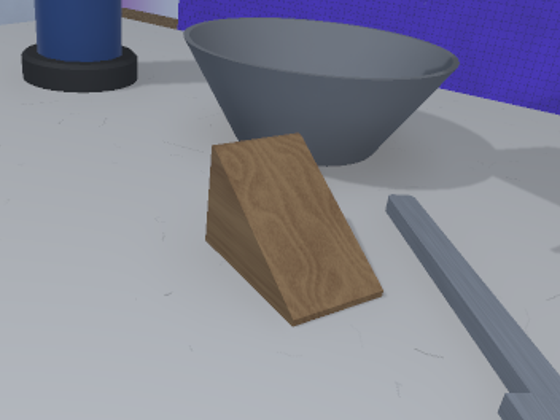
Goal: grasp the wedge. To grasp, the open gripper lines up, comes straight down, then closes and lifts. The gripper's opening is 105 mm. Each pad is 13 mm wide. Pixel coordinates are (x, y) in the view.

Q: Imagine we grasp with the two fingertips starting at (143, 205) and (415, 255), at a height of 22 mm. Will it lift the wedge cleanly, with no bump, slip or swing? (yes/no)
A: no
